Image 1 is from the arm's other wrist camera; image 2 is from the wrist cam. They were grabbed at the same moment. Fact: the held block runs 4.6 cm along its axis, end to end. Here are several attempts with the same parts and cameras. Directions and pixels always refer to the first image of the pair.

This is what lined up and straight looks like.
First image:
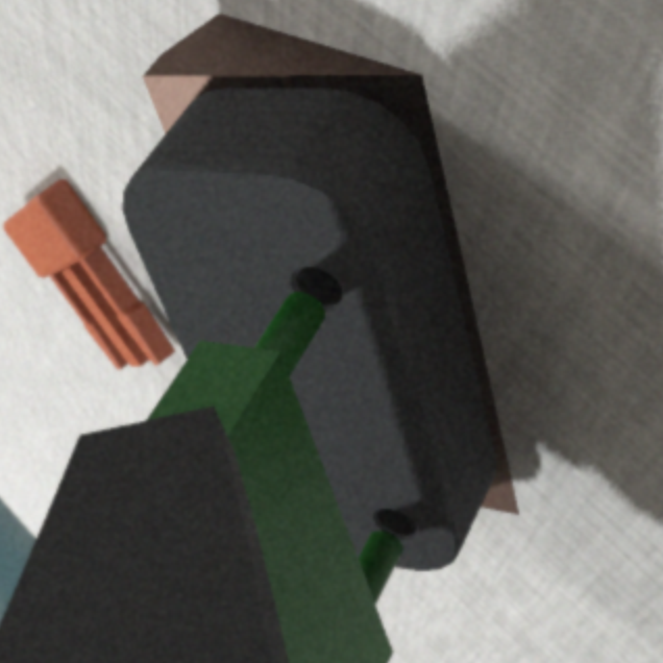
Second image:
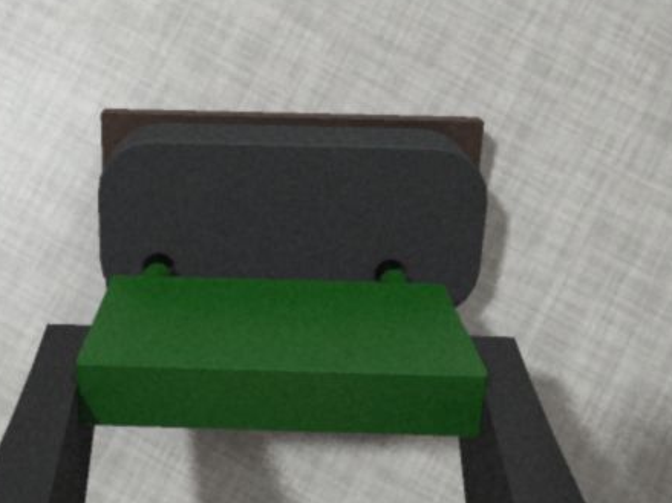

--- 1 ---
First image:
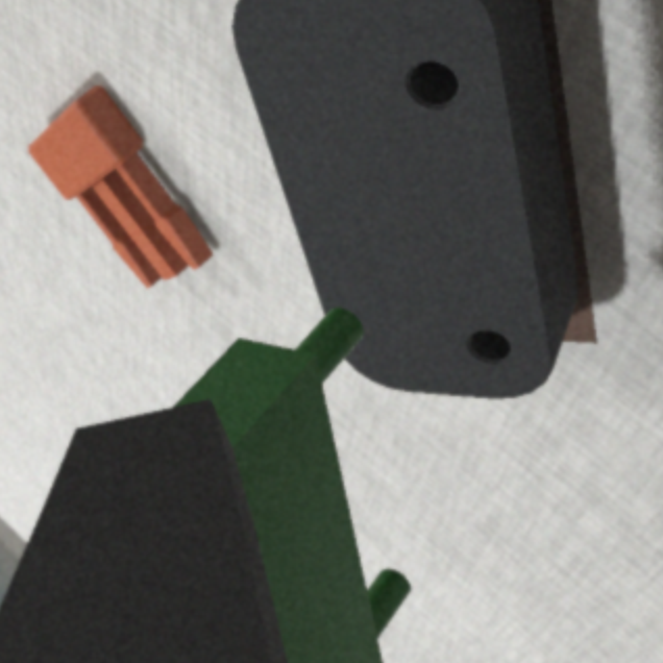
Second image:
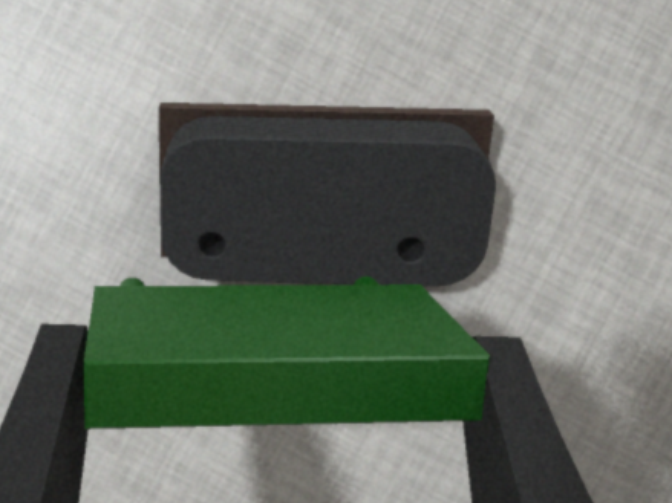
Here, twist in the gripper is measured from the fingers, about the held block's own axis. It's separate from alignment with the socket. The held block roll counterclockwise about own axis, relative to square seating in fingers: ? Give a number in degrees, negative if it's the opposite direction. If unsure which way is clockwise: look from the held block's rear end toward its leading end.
-0.6

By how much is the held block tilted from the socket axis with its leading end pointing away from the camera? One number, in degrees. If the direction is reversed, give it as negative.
2.8

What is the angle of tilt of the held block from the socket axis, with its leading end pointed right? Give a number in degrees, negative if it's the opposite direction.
11.5

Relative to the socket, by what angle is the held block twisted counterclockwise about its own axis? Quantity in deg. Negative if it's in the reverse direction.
-1.2

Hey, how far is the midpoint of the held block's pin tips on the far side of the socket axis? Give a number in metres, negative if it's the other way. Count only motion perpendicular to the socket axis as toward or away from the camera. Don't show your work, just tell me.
0.0144

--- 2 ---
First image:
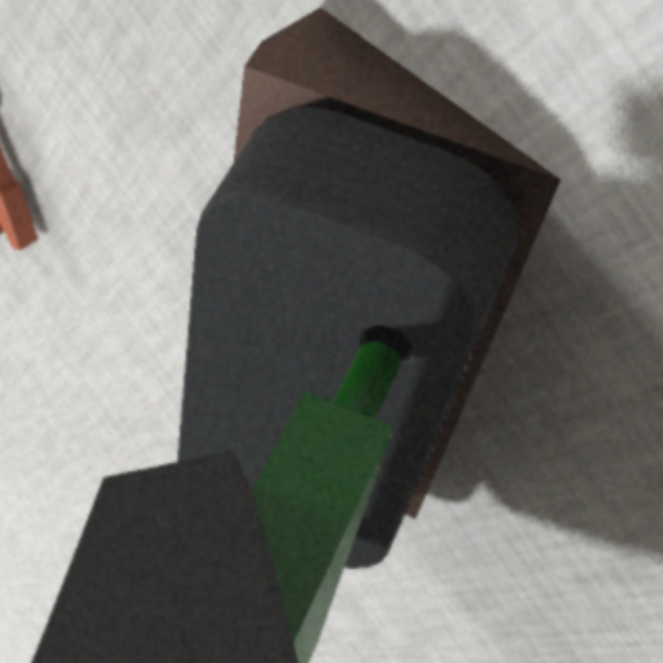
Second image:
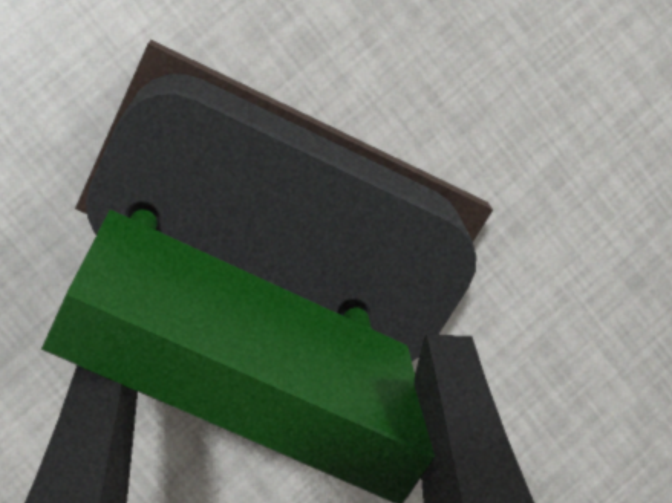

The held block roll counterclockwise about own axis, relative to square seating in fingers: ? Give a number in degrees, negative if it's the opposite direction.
-24.6

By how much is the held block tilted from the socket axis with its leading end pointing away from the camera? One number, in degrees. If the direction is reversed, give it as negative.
0.0

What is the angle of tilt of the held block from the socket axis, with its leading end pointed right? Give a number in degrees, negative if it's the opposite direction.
0.1

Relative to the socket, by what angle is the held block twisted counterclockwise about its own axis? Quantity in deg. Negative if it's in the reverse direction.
0.0

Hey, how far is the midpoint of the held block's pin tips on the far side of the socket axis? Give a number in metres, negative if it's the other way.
-0.0003

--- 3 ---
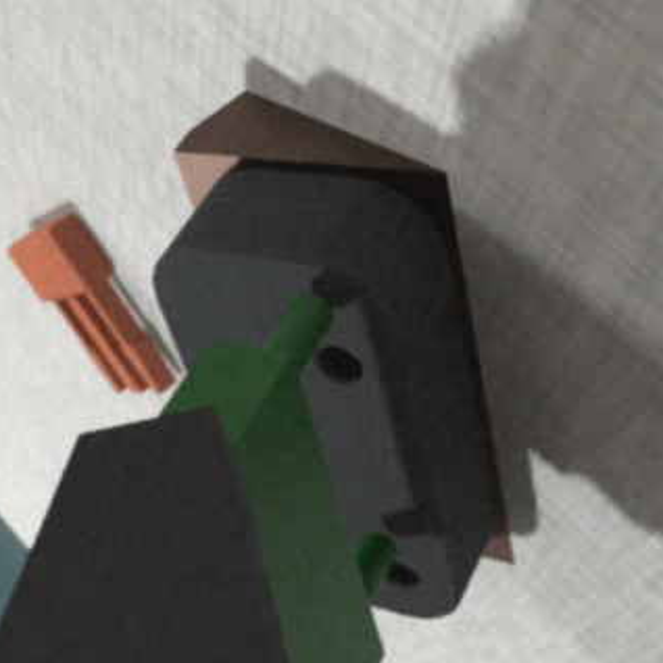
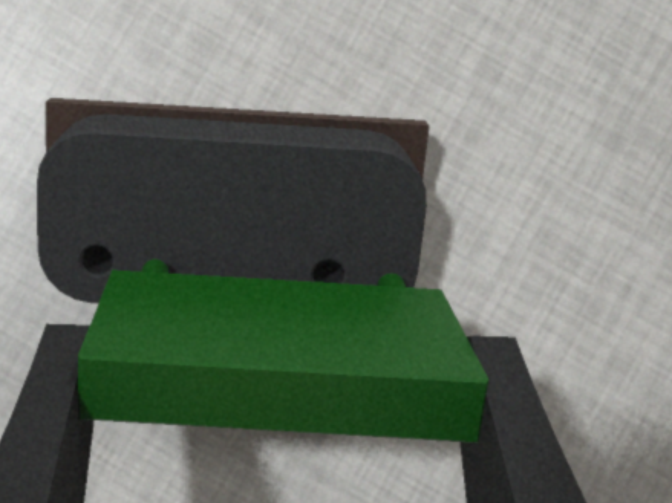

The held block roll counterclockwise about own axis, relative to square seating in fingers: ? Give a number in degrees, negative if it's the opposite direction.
-2.3

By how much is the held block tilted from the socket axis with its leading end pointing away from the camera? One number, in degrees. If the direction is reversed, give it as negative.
0.6

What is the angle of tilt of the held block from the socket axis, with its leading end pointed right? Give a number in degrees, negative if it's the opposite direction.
0.3

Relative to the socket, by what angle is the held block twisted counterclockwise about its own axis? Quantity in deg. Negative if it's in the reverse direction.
0.0

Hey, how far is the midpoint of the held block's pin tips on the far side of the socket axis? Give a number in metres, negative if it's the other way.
-0.0104
